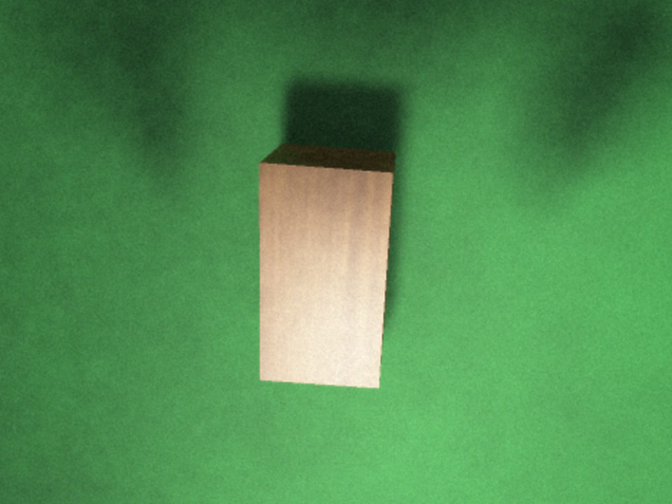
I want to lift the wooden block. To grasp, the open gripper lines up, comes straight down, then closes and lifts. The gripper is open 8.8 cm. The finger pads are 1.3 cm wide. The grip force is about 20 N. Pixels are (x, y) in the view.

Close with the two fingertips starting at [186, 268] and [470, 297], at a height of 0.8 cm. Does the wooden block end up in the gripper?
Yes
